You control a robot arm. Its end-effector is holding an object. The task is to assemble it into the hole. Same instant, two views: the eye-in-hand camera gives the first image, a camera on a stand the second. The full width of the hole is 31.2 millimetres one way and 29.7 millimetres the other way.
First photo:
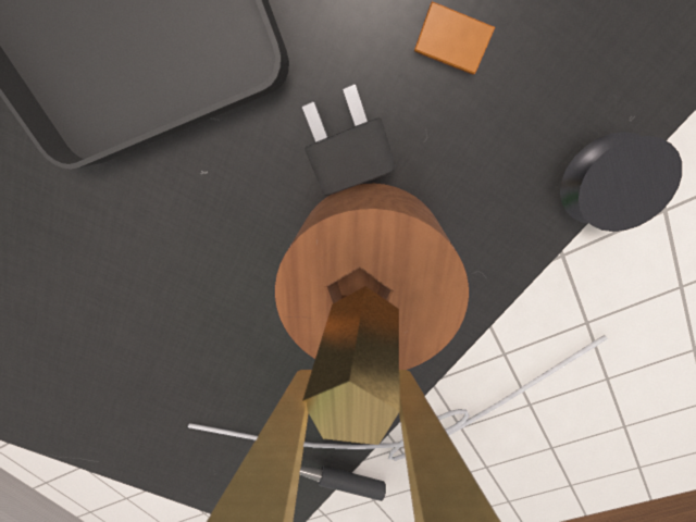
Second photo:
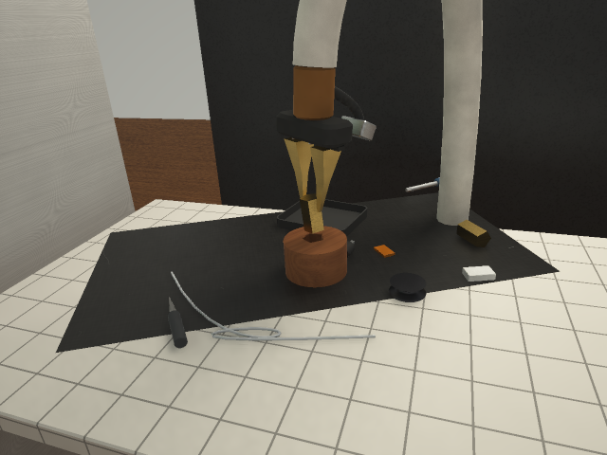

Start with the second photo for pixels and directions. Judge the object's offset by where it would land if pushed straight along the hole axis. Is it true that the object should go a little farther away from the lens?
Yes
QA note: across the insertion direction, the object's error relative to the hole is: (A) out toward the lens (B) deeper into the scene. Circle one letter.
A
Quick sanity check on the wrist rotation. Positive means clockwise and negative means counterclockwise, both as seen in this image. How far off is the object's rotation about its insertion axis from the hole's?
-2°
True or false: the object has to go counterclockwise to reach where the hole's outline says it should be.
False.
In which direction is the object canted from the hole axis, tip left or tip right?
right
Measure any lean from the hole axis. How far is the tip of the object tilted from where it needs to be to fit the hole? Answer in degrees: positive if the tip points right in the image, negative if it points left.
+5°
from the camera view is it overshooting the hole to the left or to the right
to the right
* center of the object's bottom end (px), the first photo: [365, 315]
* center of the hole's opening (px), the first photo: [358, 298]
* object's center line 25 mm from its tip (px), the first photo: [359, 356]
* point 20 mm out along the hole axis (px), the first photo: [356, 323]
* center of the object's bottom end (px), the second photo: [314, 229]
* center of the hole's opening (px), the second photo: [313, 237]
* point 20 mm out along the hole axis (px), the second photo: [312, 225]
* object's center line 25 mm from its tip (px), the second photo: [312, 213]
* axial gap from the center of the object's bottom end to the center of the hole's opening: 14.9 mm
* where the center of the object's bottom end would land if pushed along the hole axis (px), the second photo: [315, 238]
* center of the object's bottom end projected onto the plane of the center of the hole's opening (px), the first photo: [365, 297]
